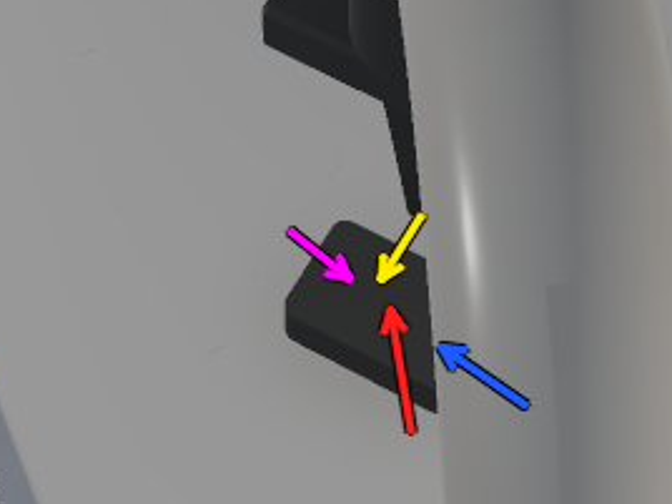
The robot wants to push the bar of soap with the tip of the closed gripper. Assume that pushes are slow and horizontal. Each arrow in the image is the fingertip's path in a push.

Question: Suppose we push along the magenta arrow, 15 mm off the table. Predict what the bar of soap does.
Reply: It slides along with almost no turn.
